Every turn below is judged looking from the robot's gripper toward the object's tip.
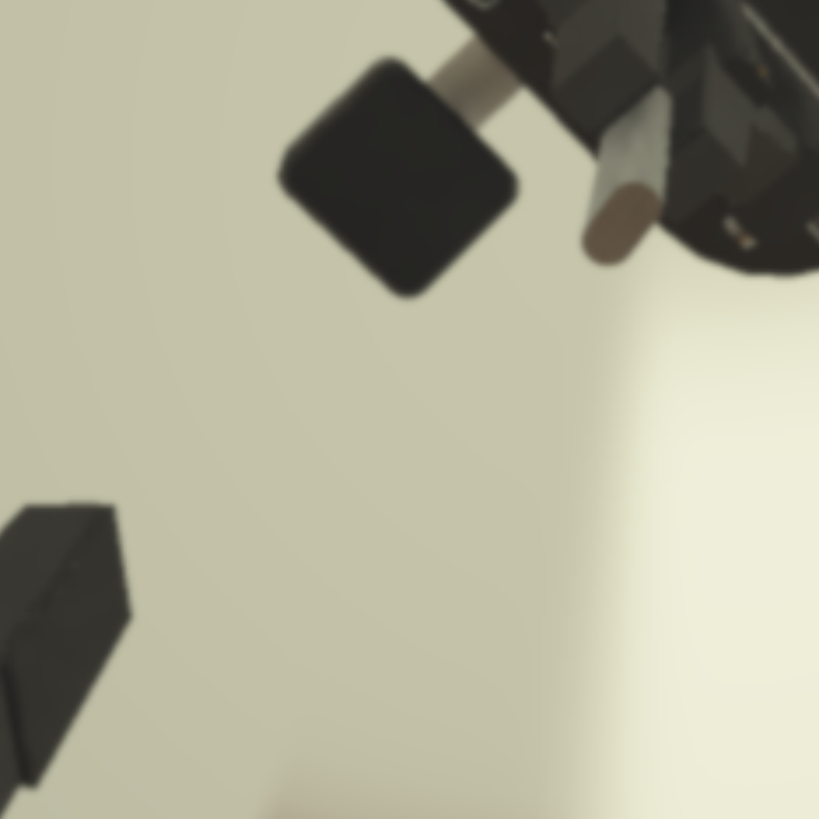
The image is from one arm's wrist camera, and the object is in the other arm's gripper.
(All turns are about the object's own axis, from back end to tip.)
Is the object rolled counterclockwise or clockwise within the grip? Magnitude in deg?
12.2° clockwise
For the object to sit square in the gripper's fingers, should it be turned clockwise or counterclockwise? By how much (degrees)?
12.2° counterclockwise
